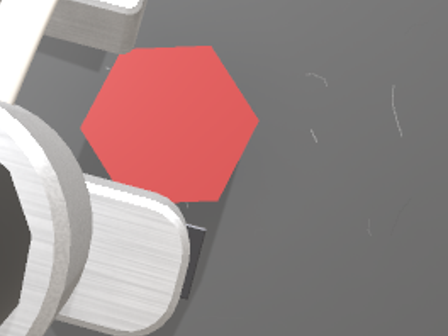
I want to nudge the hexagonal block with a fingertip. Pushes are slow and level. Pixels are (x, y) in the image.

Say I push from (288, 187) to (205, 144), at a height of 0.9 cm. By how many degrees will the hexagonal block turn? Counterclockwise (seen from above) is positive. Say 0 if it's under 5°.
0
